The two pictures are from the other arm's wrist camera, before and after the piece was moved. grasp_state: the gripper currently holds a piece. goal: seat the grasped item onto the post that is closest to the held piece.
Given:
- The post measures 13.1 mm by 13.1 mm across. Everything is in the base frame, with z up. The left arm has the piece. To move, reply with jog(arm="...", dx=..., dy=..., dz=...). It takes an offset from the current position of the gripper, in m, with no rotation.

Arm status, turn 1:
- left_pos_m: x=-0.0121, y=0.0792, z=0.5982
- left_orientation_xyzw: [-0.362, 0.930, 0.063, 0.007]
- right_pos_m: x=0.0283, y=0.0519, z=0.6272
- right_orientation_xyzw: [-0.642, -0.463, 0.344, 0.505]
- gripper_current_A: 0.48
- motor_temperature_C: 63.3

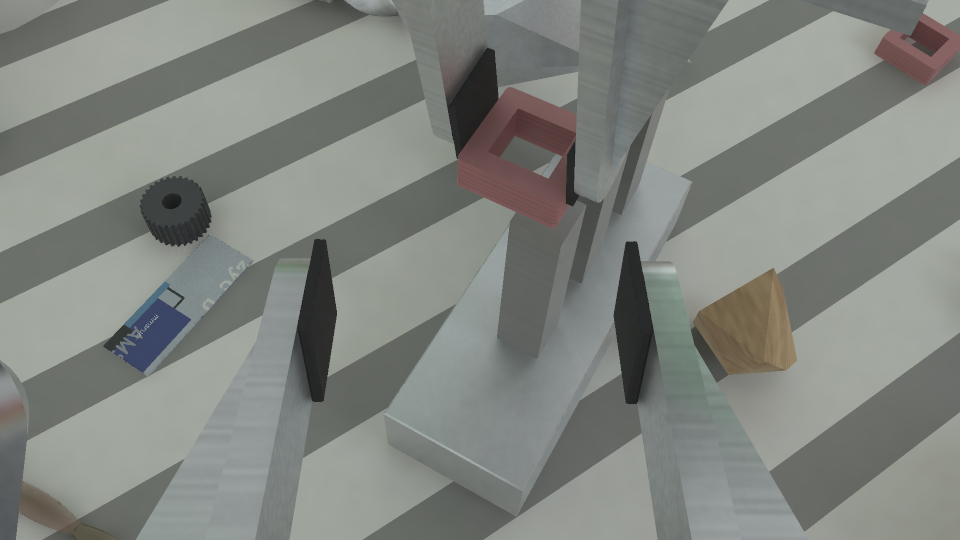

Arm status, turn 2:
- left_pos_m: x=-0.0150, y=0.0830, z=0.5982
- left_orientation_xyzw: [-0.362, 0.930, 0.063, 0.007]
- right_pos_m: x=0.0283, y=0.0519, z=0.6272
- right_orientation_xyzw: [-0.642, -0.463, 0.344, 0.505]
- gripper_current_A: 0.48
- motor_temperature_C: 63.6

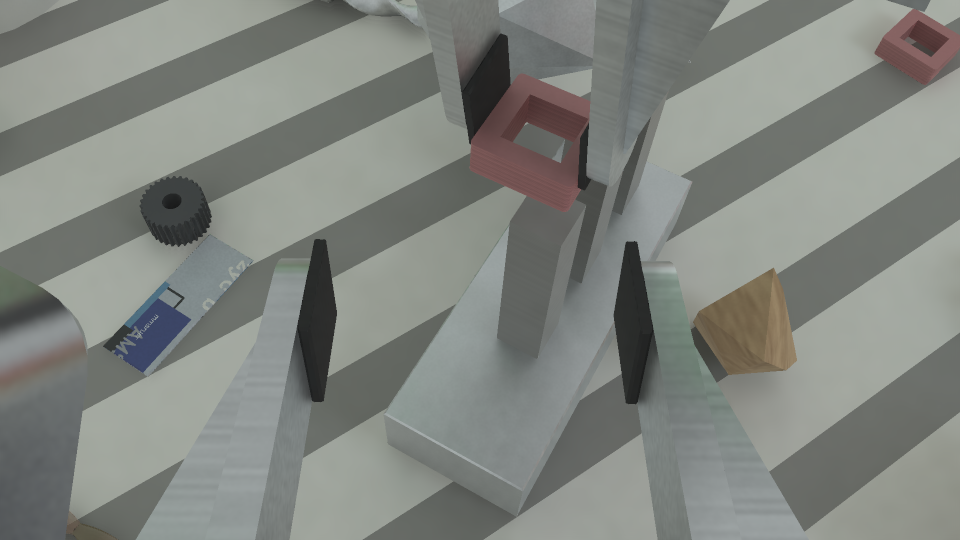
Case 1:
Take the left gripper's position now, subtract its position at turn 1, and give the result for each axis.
x=-0.0029, y=0.0038, z=0.0000
